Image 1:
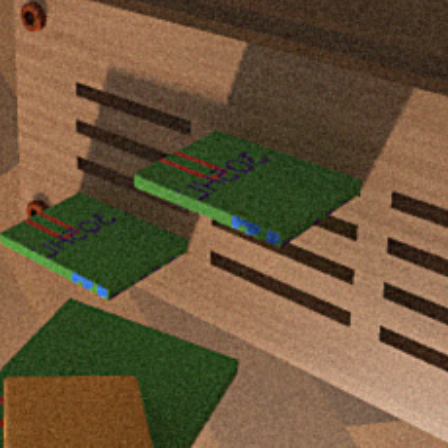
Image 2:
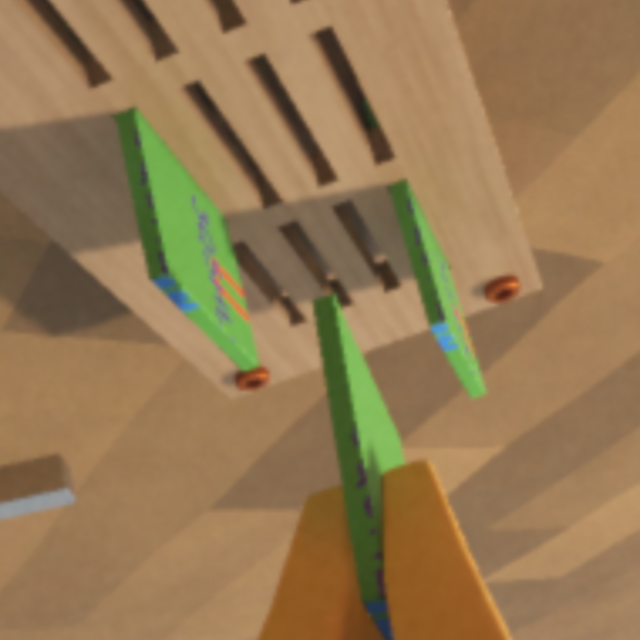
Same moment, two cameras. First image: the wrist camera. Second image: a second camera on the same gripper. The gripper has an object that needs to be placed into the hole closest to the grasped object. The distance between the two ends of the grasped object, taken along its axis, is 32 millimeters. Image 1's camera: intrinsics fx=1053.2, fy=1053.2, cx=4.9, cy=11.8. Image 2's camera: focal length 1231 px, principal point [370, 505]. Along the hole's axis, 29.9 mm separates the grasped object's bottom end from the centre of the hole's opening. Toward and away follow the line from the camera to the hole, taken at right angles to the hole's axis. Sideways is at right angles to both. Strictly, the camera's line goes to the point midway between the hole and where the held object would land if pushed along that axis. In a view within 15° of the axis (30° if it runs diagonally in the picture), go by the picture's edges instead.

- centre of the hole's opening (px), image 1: [278, 246]
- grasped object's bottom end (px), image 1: [150, 333]
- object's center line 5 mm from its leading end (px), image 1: [134, 353]
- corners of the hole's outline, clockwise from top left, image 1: [211, 210], [354, 269], [353, 285], [211, 225]
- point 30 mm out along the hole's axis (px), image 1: [150, 333]
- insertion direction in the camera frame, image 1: [0.73, -0.24, 0.64]
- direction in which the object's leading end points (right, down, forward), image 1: [0.52, -0.27, 0.81]
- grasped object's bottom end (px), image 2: [359, 374]
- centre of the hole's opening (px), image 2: [294, 126]
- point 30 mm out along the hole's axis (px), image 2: [359, 374]
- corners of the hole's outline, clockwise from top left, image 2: [240, 62], [264, 52], [339, 180], [319, 188]
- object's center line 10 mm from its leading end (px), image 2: [374, 455]
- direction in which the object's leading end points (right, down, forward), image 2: [-0.15, -0.82, 0.56]
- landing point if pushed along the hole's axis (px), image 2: [293, 126]
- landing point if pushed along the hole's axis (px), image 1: [279, 246]
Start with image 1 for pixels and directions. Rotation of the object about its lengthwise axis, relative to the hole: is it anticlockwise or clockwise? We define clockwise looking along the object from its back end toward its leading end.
clockwise
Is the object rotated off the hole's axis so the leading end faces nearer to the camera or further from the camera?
further
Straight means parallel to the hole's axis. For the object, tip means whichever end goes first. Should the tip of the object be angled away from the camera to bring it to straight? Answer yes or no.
no
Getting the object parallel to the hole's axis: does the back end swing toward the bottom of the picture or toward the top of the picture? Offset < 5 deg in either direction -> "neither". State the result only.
up
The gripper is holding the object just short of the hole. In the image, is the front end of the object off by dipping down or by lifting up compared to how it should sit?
up
